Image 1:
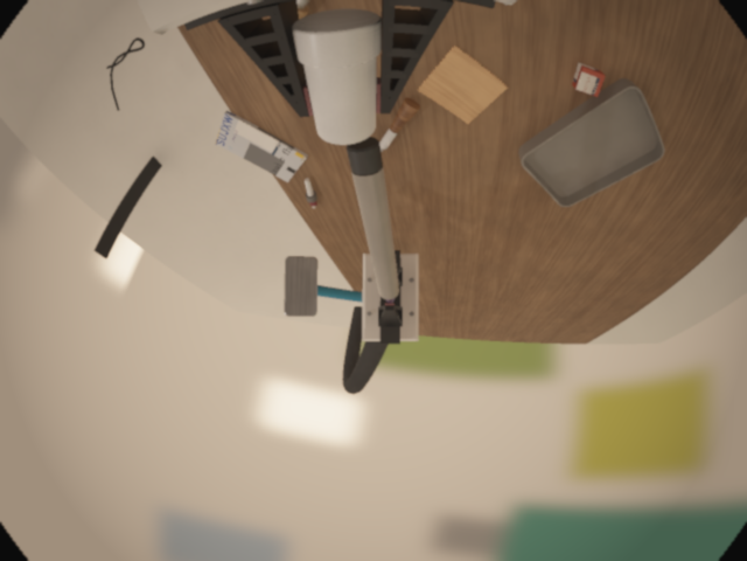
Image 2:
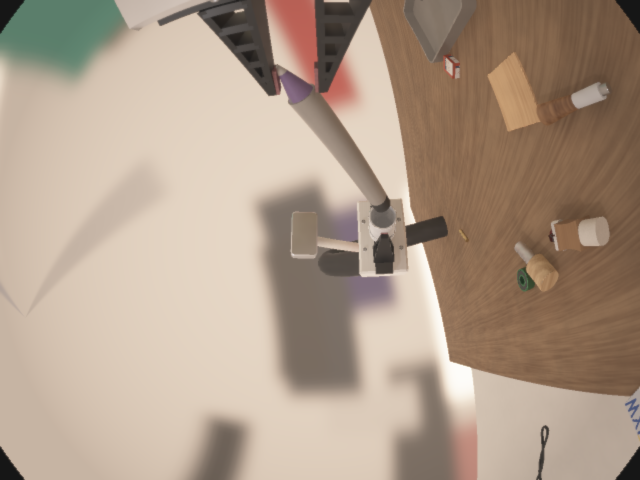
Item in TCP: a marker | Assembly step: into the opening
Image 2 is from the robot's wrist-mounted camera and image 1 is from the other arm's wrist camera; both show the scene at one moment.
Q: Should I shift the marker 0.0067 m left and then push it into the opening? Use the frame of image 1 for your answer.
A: Not yet. Swing the marker's tail end 7 deg left and 18 deg to the far side, pivoting on its leading end. Then make that move, and push it straight in.
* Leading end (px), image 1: [362, 142]
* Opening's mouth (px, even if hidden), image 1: [346, 126]
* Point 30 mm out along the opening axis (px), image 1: [350, 169]
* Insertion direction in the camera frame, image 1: [0.00, -0.32, -0.95]
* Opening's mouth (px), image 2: [382, 215]
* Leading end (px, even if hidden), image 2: [382, 204]
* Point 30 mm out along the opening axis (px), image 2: [383, 203]
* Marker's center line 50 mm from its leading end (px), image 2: [360, 172]
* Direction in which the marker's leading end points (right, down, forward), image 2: [0.51, 0.33, 0.79]
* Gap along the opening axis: 0.0104 m
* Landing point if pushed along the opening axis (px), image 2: [382, 208]
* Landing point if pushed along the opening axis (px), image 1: [361, 125]
